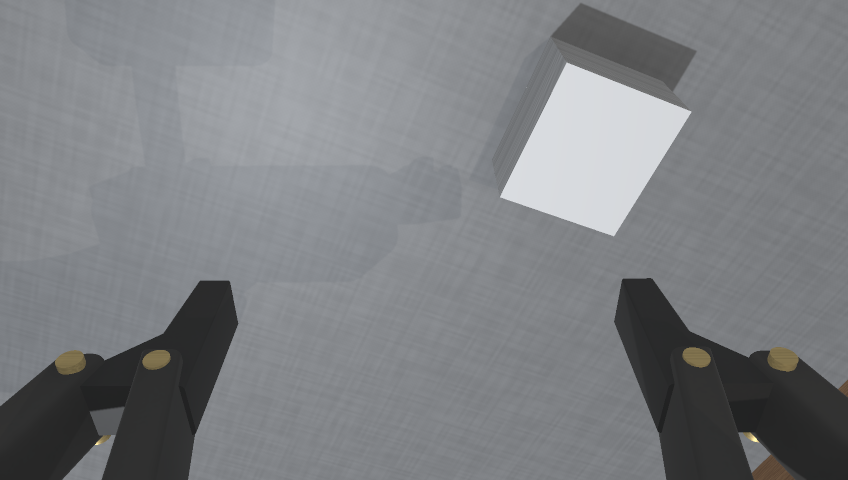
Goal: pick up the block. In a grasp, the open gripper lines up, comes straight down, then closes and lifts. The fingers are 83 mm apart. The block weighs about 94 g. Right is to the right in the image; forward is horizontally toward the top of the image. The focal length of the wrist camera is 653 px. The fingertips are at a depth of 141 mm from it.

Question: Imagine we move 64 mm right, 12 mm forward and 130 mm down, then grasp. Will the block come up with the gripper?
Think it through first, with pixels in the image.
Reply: Open fingertips: [485, 67] and [706, 65]
Their height above the table: 21 mm
Way in: clear.
The fingers overlap it by 14 mm from their tips.
They meet a corner or a slope.
That's too steep for friction to hold.
Answer: No

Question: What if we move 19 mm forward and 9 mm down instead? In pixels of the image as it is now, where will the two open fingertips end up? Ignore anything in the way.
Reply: [231, 205] and [620, 203]
